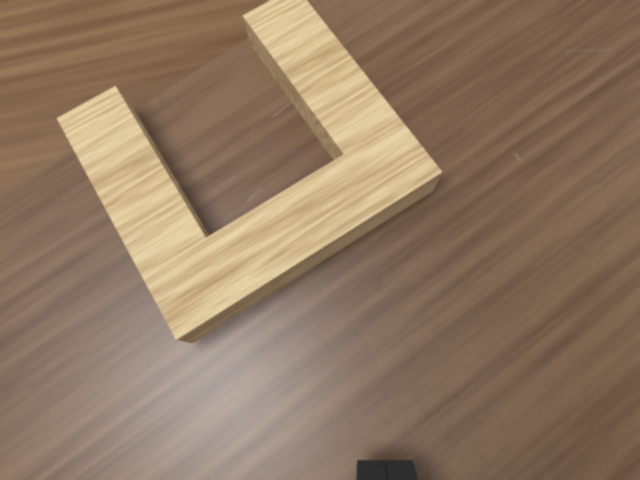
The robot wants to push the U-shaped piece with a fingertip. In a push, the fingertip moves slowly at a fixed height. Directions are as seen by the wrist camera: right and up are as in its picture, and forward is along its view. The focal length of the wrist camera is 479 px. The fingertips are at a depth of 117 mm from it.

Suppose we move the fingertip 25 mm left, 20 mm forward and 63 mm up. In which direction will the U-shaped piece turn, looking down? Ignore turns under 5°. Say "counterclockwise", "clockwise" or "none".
none
